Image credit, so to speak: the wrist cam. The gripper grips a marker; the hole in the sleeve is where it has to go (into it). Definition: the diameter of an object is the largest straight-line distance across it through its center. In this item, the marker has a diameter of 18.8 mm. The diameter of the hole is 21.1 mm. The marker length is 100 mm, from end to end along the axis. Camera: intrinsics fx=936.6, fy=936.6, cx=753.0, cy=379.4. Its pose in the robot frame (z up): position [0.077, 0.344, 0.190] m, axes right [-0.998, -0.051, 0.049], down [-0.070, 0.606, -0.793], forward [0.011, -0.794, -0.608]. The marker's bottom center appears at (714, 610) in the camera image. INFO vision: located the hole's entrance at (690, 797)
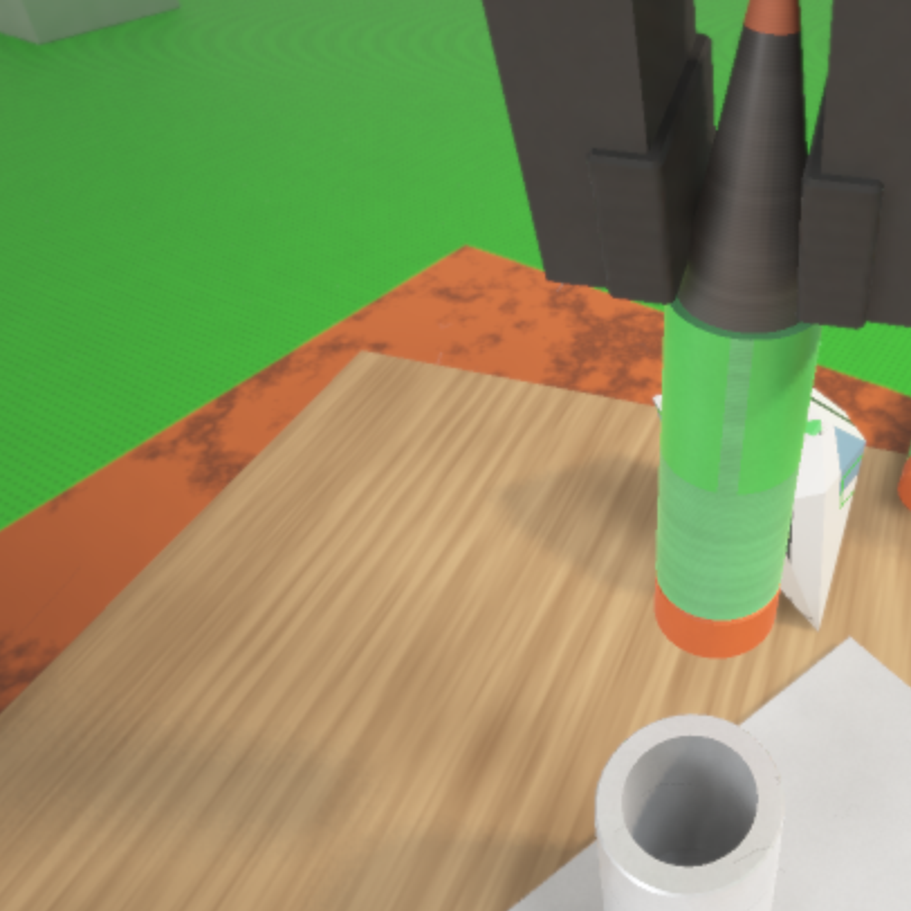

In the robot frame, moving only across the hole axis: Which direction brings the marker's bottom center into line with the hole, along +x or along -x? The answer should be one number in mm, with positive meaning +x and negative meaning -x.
1.8

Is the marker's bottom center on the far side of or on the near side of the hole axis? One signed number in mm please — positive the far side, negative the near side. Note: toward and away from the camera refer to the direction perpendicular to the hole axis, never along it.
17.7

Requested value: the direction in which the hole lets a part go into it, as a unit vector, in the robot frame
[0.00, 0.00, -1.00]

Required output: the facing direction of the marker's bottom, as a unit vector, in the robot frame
[0.04, -0.01, -1.00]

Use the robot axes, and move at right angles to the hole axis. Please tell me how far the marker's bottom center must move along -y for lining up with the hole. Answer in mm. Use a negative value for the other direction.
-17.9

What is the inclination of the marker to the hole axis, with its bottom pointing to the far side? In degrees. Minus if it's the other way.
0.8

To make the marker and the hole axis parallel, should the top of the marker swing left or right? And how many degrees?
Left, 2.2°

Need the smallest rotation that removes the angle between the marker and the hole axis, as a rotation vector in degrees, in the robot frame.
[1, 2, 0]
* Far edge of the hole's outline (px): (692, 735)
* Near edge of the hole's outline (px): (687, 866)
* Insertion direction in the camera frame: [-0.05, 0.79, 0.61]
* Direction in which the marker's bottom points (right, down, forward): [-0.09, 0.78, 0.62]

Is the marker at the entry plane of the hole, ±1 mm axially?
No
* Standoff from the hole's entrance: 22.7 mm
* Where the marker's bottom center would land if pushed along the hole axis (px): (711, 696)
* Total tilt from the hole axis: 2.4°
